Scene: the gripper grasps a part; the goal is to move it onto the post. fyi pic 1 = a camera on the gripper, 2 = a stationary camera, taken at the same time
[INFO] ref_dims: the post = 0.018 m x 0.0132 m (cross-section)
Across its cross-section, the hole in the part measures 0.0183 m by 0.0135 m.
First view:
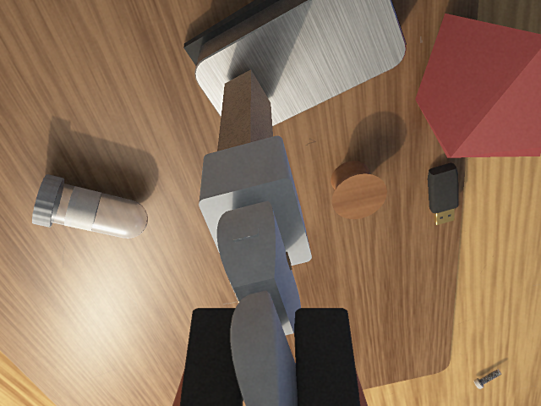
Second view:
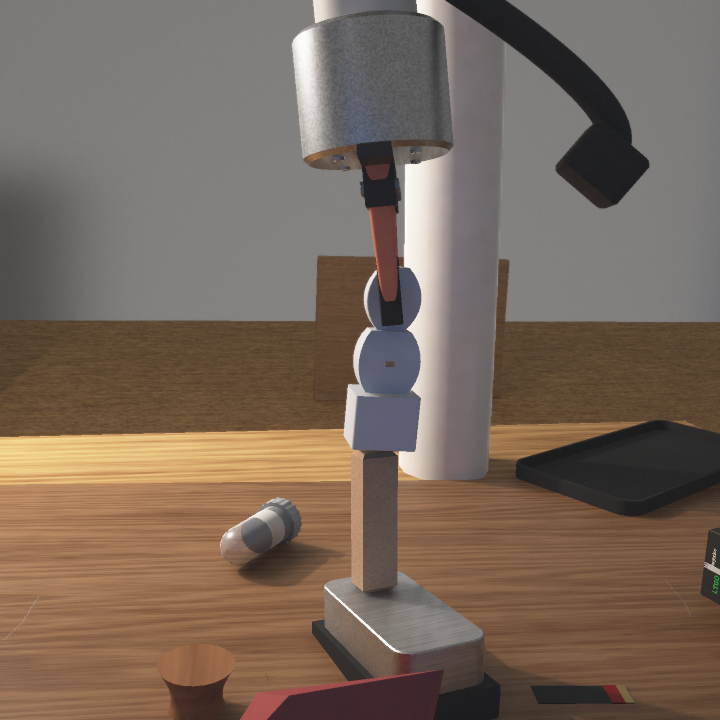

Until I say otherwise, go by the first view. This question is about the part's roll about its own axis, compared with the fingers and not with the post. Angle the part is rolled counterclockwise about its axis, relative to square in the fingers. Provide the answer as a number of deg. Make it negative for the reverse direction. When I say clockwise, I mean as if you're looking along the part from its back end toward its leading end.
14
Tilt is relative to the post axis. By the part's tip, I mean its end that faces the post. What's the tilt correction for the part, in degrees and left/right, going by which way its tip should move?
2° right
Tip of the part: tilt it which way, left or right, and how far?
2° to the right
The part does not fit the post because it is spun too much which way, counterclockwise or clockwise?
clockwise
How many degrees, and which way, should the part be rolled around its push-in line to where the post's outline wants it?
14° counterclockwise.
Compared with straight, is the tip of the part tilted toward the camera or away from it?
The tip is tilted 5° away from the camera.
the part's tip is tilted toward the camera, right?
no
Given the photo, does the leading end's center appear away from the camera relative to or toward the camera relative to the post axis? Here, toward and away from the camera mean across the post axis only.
Toward
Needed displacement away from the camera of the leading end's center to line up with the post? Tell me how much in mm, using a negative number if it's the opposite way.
2.3
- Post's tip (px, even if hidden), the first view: (246, 182)
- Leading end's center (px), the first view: (254, 184)
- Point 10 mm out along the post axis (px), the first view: (246, 202)
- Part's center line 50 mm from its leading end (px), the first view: (263, 300)
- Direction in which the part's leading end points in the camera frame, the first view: [-0.07, -0.57, 0.82]
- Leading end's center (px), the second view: (378, 443)
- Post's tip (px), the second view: (374, 450)
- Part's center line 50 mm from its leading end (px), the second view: (388, 337)
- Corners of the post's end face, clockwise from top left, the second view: (356, 449), (383, 447), (392, 451), (364, 453)
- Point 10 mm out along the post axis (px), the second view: (374, 429)
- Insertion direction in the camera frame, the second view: [0.00, 0.99, 0.12]
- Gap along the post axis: 3.9 mm
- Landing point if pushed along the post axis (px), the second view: (378, 451)
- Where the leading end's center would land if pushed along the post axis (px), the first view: (254, 177)
